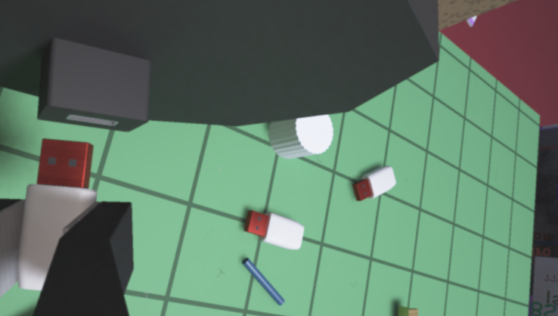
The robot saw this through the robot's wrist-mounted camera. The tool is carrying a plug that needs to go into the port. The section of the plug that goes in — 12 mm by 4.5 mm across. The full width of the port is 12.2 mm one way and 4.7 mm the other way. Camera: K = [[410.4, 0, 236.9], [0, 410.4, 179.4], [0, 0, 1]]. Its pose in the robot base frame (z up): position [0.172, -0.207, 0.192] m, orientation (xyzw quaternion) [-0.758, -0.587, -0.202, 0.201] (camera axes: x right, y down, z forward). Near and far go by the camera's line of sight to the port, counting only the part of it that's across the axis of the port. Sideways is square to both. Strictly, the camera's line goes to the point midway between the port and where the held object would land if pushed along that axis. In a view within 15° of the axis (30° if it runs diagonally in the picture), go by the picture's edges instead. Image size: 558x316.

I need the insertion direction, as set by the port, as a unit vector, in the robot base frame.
[-0.95, 0.30, 0.00]
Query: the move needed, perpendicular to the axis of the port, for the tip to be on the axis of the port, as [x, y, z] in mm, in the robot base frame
[1.8, 5.6, -0.5]
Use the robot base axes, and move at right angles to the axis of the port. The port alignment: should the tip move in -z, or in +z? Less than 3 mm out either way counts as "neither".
neither
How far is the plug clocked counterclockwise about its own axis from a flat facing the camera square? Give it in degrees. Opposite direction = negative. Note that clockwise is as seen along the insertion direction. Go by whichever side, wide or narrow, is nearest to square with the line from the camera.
22.4
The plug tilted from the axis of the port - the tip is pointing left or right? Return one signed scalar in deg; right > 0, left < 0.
2.9
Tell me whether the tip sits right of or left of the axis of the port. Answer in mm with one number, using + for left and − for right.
5.7
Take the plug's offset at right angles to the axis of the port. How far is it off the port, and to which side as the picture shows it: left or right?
5.7 mm to the left
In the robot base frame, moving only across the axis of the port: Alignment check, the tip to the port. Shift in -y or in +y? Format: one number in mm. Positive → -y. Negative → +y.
-5.6
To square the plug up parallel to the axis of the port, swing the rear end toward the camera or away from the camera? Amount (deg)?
Toward, 1.9°
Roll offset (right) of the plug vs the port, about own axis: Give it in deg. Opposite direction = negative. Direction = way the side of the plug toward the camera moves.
-31.9
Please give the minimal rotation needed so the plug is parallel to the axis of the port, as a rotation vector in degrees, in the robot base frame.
[-1, -2, 2]
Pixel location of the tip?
(68, 141)
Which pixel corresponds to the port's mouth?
(92, 120)
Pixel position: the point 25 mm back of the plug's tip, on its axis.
(56, 237)
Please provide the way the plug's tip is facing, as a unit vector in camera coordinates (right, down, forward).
[0.09, -0.99, 0.08]
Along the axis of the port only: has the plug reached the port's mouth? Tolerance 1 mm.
No
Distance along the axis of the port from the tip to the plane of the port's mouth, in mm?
6.7 mm
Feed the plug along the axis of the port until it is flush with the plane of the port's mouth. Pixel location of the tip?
(70, 116)
